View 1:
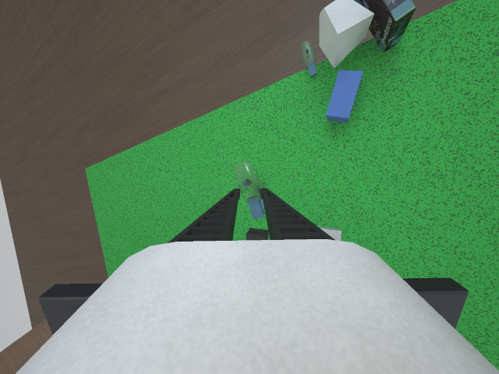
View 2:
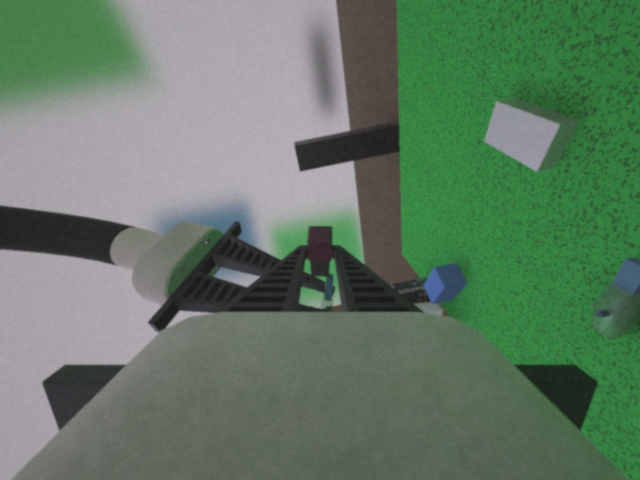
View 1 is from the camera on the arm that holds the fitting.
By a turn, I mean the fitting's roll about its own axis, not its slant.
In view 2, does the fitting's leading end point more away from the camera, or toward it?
Toward
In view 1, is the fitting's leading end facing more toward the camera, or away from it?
Away
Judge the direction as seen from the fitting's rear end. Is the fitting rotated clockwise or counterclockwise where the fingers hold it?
Clockwise
